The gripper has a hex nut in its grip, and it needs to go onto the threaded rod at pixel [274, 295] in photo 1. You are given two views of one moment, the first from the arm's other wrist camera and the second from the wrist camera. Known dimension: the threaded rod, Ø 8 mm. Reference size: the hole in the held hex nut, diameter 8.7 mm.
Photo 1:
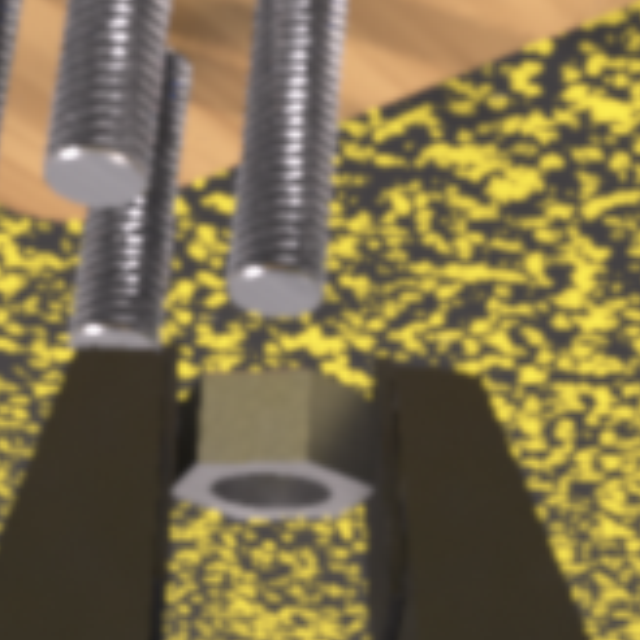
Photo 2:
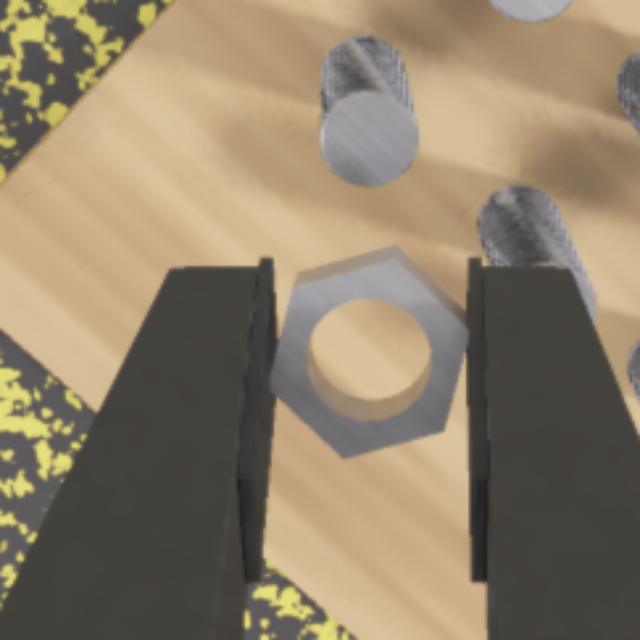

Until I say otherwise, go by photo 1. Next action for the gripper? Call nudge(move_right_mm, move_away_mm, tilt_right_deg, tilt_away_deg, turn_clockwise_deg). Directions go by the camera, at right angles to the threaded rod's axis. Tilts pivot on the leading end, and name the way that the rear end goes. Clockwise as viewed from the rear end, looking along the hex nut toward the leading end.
nudge(-0.7, 11.8, -2, -6, 0)
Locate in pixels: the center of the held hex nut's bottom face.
(275, 400)
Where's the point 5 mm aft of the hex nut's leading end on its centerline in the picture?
(272, 467)
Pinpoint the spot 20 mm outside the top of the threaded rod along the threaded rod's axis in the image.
(253, 527)
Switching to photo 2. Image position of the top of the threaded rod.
(369, 140)
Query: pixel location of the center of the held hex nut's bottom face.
(371, 341)
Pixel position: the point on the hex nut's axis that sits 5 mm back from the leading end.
(369, 354)
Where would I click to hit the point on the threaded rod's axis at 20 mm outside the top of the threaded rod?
(375, 199)
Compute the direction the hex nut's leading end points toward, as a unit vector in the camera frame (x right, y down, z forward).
[0.00, -0.18, 0.98]
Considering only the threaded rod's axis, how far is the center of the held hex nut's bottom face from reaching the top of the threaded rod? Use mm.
14.9 mm
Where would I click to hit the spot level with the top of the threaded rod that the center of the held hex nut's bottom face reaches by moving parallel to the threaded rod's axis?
(367, 286)
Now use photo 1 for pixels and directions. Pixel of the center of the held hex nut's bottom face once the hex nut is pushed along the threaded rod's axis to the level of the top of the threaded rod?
(291, 219)
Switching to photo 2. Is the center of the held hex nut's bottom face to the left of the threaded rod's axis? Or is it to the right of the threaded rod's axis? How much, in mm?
left, 0.2 mm
